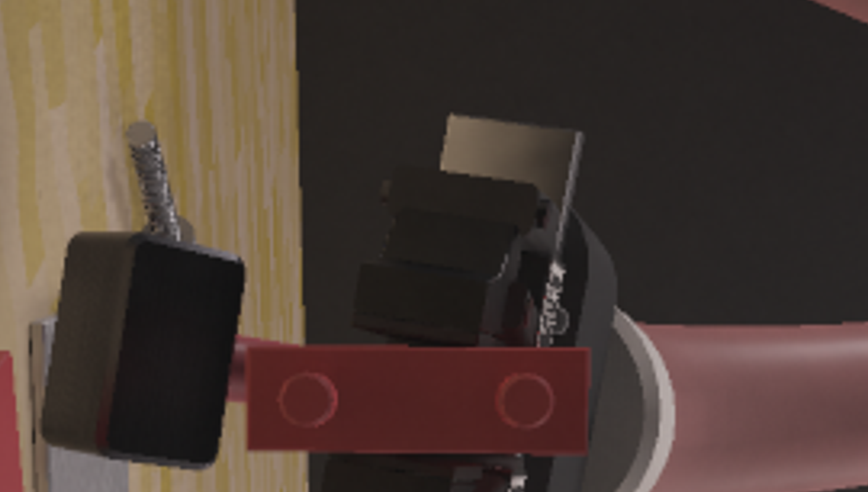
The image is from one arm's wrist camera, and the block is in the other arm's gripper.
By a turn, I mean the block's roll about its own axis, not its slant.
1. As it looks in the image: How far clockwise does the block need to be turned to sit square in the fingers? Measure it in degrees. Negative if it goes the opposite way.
+10
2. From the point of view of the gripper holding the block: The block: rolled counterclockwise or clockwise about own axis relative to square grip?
Clockwise
